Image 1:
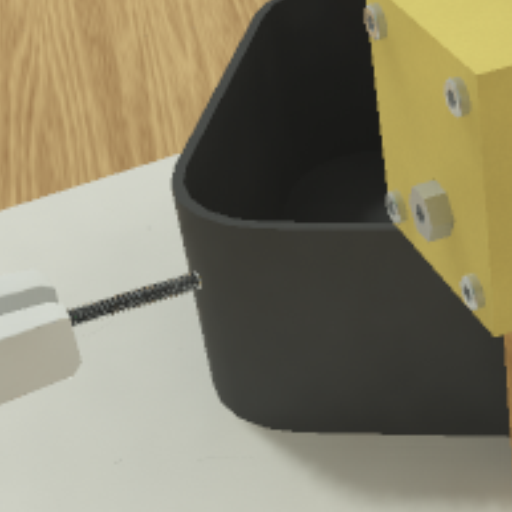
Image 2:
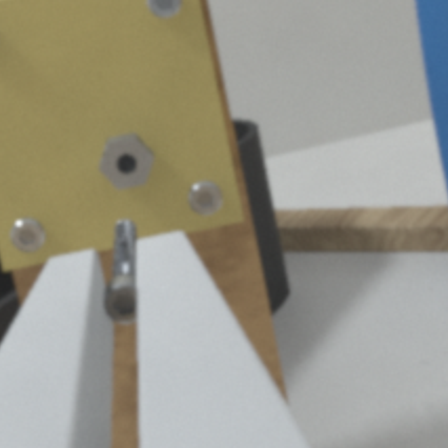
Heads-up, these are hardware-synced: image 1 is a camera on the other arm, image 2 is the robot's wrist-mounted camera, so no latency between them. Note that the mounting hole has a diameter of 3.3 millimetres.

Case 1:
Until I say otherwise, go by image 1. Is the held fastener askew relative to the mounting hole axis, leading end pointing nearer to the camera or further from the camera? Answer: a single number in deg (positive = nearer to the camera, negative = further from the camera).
0
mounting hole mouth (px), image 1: (420, 214)
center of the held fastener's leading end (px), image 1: (199, 279)
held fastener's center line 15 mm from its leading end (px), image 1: (99, 309)
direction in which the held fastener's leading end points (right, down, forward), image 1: [0.89, -0.31, 0.33]
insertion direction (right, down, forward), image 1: [0.89, -0.31, 0.33]
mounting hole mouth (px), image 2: (126, 163)
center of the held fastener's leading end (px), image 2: (125, 229)
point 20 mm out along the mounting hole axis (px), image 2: (126, 197)
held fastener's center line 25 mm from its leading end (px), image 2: (125, 298)
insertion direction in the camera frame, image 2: [-0.02, -0.21, 0.98]
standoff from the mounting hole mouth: 35.8 mm
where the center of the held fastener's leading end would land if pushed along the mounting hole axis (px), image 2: (126, 163)
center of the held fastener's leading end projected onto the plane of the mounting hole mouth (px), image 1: (420, 214)
